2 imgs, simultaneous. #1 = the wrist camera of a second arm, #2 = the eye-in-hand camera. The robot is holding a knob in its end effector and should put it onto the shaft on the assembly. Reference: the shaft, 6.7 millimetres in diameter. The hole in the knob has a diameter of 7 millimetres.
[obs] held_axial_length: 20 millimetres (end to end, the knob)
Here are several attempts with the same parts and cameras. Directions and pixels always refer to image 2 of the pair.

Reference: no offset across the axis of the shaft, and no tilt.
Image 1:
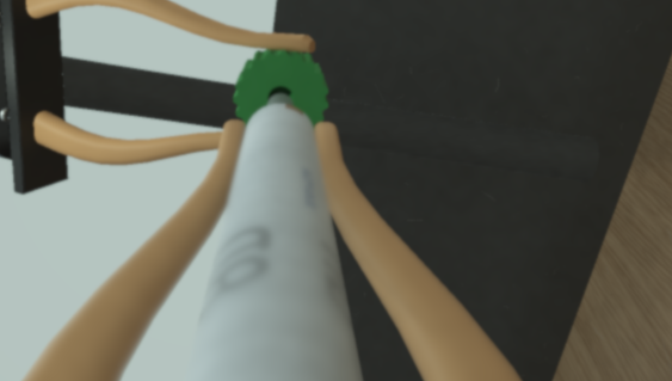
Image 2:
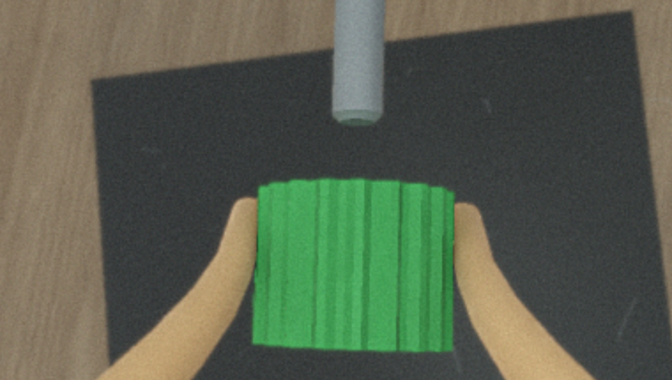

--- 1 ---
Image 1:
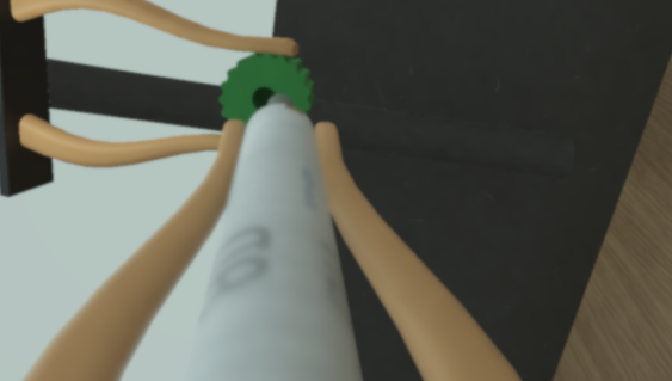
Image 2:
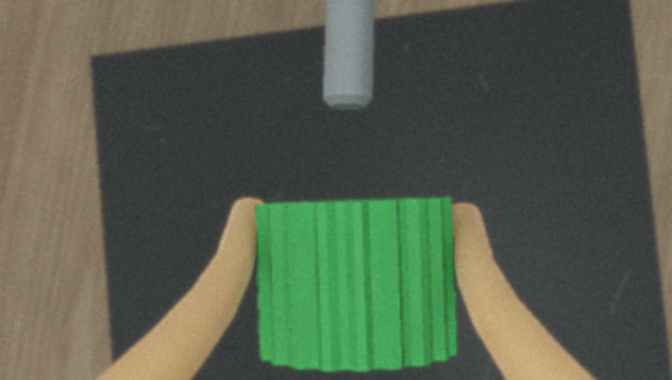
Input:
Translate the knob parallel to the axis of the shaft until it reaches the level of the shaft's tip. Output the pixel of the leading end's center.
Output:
[354, 100]
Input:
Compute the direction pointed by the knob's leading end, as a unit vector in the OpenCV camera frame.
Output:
[-0.04, -1.00, -0.02]

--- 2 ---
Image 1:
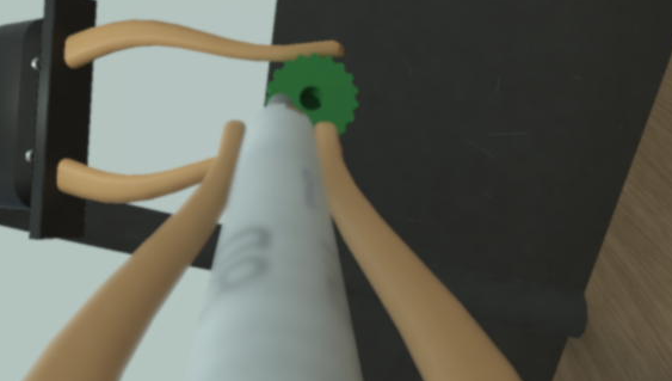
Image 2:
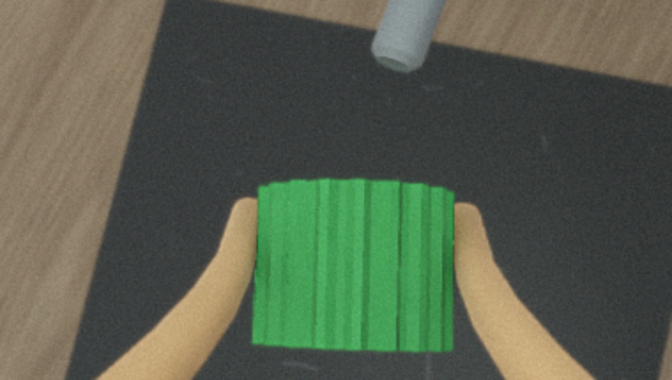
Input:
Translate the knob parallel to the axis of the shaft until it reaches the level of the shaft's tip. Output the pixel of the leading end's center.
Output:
[396, 83]
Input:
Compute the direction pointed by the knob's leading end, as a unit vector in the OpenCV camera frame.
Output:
[0.03, -0.99, 0.11]
